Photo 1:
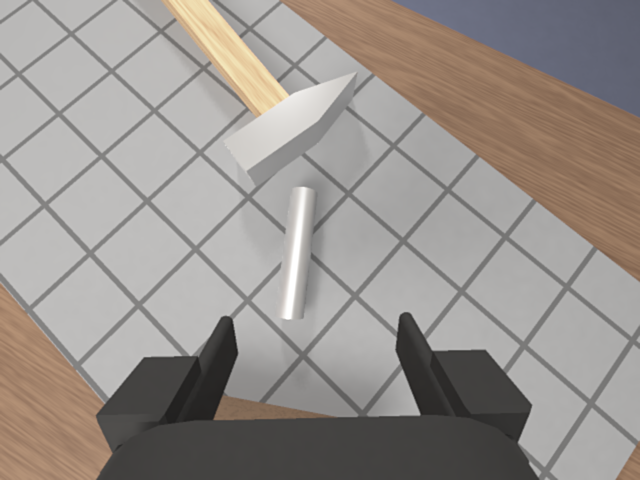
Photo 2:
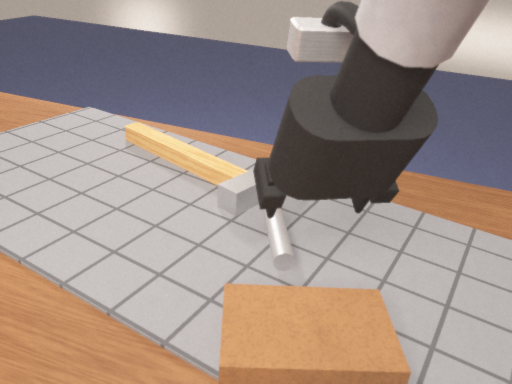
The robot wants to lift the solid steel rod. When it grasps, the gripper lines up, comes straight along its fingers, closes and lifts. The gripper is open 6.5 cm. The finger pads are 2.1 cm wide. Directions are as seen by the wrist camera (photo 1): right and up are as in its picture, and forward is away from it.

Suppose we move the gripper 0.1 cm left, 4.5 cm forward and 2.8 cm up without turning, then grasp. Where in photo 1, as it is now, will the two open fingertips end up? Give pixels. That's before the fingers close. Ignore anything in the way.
(261, 257) and (371, 255)

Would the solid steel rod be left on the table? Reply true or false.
true
